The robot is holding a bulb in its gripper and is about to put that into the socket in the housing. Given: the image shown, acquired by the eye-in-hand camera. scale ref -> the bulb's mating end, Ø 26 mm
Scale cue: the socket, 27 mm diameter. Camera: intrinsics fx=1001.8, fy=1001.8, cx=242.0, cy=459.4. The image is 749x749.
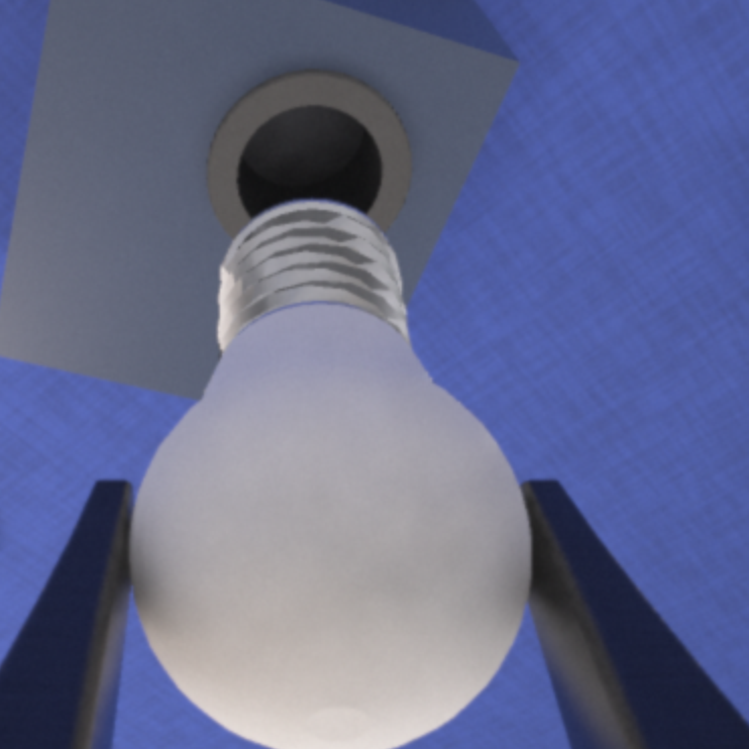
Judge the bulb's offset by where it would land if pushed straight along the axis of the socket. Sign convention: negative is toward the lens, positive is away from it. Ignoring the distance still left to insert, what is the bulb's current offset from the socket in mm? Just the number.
-6
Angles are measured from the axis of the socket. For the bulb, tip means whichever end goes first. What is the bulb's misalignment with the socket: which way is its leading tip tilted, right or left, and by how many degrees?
Right, 3.2 degrees
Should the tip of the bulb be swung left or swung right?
It should be swung left.
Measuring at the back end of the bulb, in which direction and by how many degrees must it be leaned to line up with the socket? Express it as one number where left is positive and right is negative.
-3.2°
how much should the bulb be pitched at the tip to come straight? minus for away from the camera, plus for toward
-3.8°
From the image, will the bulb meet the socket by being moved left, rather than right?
No
